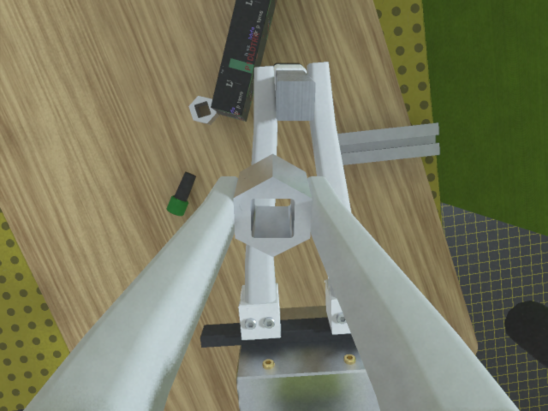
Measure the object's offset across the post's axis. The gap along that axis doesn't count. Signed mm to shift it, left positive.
-8 mm
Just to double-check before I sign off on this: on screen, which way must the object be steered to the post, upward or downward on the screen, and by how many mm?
Upward, 31 mm
